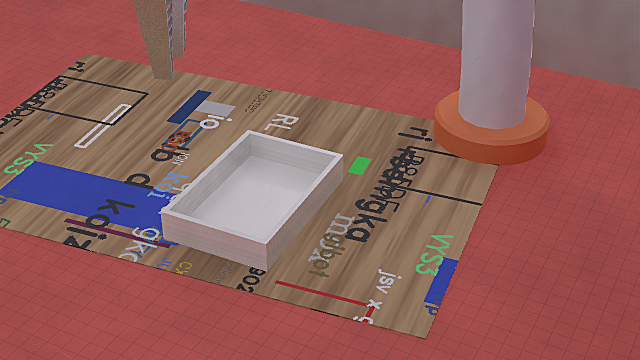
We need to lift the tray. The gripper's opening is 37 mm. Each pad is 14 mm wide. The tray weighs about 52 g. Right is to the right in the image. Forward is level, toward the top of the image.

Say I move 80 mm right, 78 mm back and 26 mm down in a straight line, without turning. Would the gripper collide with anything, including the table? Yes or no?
Yes
